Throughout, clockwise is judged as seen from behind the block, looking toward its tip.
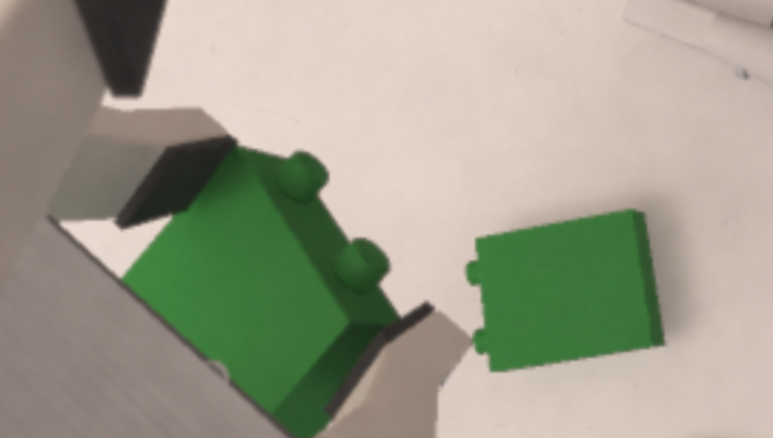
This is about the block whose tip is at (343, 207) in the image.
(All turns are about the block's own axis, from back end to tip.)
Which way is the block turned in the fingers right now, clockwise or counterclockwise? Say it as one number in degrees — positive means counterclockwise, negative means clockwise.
24.0
